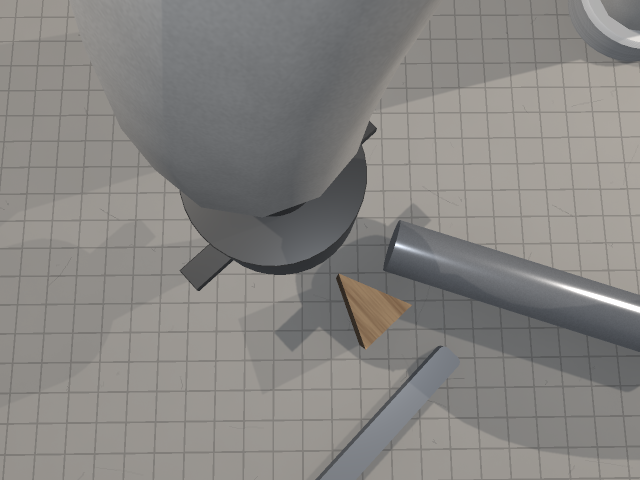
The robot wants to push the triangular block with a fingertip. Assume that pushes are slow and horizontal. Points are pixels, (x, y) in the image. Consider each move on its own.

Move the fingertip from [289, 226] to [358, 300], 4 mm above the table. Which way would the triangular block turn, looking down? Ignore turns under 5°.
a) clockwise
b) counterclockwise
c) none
c

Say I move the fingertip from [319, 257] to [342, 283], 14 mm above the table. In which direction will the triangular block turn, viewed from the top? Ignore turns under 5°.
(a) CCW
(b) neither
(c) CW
b
